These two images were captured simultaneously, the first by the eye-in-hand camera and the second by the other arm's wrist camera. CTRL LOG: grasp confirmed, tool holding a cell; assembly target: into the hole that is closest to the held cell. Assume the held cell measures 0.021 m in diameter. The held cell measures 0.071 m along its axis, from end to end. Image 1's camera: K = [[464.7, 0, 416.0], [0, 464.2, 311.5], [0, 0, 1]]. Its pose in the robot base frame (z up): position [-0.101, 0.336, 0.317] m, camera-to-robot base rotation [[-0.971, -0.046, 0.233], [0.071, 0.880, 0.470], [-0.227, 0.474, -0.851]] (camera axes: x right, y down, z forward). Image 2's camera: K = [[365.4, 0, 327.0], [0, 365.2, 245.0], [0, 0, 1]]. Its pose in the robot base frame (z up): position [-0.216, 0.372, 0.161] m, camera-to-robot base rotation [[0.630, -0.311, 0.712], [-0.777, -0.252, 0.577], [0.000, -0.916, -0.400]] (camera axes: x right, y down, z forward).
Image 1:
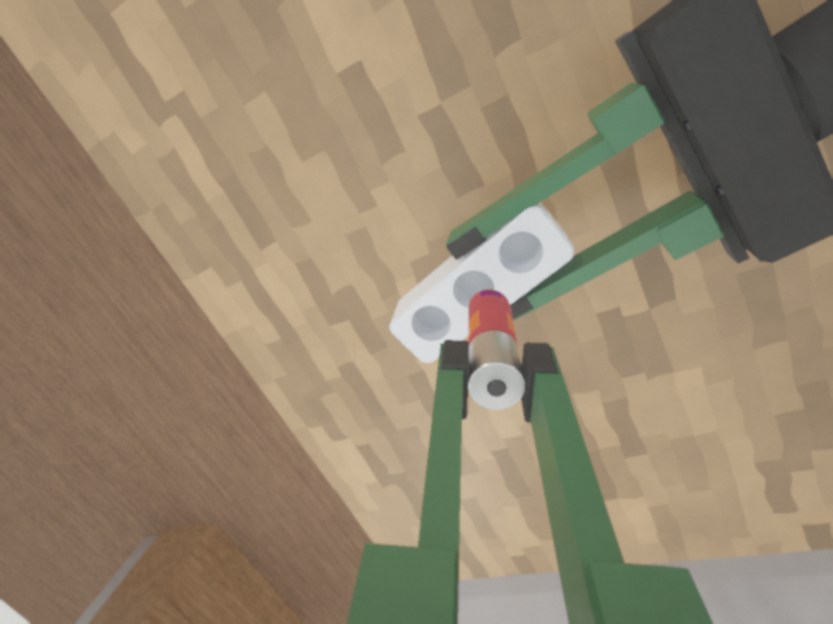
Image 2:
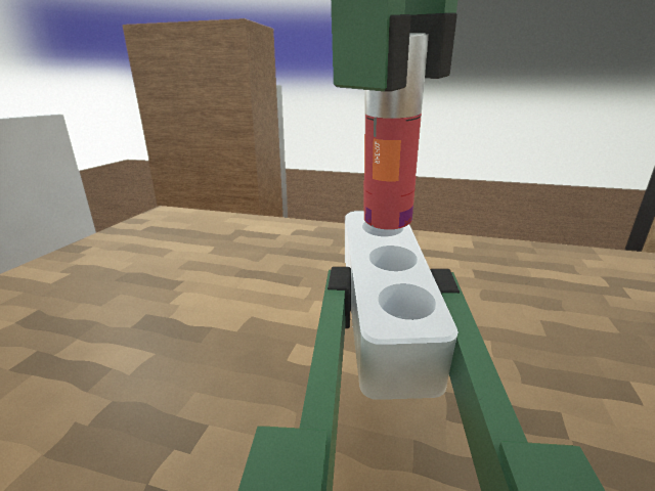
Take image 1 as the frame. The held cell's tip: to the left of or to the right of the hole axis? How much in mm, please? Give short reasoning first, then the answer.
Tip at (489, 307), hole at (473, 289)
Gap along the axis ≈ 24.5 mm
Pushed straight in, it lands at (488, 289)
Its miss has a component of 14.4 px to the right
Scale that way ≈ 1.82 px/mm
Offset = 14.4 / 1.82 = 7.9 mm
Answer: Right, 7.9 mm
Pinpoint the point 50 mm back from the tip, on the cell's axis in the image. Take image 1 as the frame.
(493, 359)
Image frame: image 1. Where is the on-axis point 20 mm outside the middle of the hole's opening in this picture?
(473, 304)
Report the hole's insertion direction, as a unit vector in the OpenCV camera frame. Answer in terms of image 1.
[0.12, -0.43, 0.90]
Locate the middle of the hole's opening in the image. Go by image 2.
(392, 257)
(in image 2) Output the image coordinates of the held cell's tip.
(387, 218)
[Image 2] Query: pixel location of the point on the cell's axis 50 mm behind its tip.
(393, 97)
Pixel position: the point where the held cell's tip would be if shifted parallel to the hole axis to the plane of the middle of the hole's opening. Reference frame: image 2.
(384, 265)
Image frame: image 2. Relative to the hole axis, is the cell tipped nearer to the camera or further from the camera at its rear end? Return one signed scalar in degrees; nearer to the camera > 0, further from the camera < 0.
1
